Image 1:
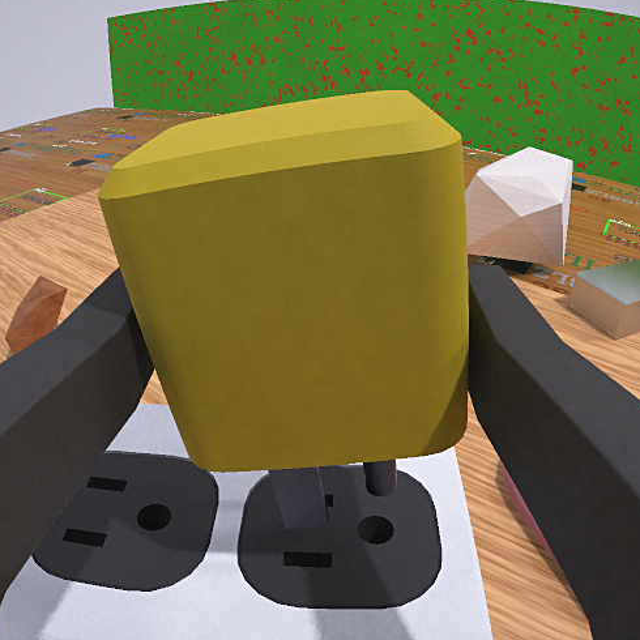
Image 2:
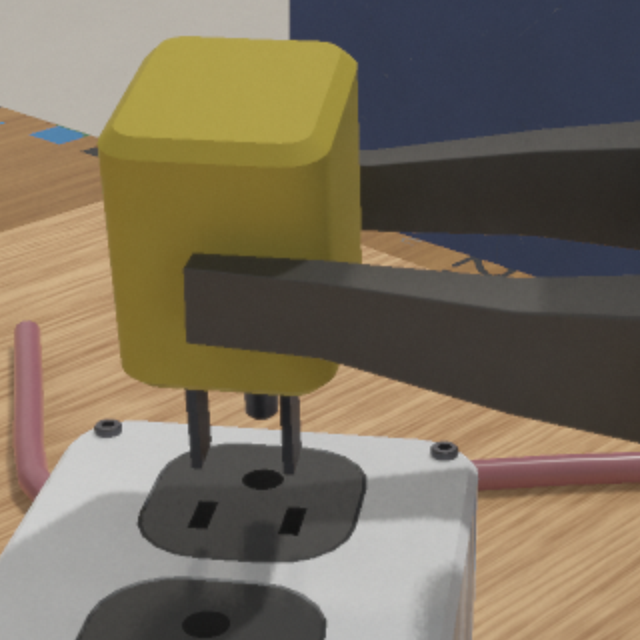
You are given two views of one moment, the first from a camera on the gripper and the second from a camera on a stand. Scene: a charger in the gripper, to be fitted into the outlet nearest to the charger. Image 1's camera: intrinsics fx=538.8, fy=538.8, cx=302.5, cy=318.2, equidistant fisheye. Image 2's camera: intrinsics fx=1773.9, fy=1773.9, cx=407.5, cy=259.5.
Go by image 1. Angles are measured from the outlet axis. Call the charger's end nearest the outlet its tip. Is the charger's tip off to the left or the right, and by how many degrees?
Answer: The right, 9°
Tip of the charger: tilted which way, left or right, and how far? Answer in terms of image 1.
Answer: 9° to the right
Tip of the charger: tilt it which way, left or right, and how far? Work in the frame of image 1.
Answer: 9° to the left
